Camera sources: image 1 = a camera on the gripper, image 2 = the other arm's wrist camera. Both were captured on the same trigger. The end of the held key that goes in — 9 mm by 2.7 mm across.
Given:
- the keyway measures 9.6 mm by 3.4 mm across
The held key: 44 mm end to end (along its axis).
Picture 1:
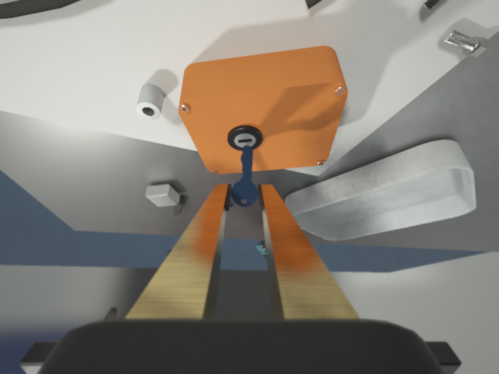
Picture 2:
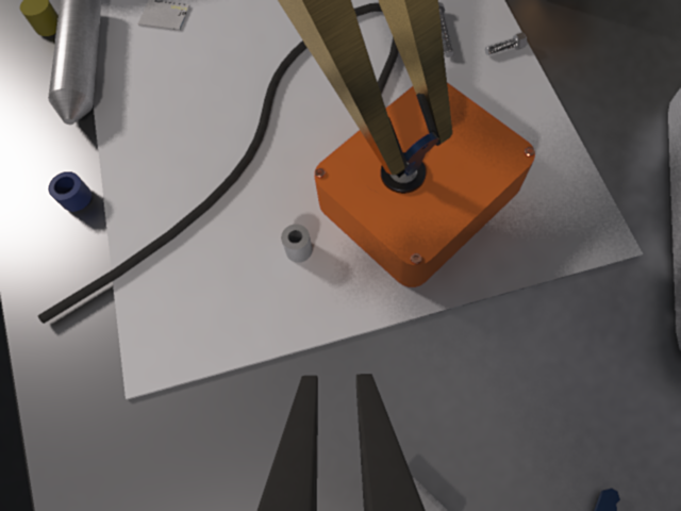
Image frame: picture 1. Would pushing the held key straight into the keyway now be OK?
Not yet. Swing the held key's rear end 4° right and 13° towards the camera, pivoting on its tip. Roll it 8° counterclockwise, as seen from its rear end. Move the held key 1.4 mm left and 3.9 mm towards the camera. Then push it straight in.
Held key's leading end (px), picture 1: x=247, y=146
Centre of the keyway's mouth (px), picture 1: x=244, y=140
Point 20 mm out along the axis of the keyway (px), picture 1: x=245, y=164
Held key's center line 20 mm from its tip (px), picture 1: x=245, y=172
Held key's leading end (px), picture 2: x=410, y=172
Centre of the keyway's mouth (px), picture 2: x=403, y=170
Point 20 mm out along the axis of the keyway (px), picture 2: x=405, y=149
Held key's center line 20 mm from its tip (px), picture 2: x=415, y=159
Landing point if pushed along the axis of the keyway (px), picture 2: x=409, y=174
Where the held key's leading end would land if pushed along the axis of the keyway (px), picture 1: x=247, y=144
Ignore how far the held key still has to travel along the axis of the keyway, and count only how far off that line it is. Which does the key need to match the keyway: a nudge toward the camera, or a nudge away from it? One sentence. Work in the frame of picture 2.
It needs a nudge away from the camera.
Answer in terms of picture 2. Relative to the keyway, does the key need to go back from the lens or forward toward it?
Back from the lens, 1.8 mm.
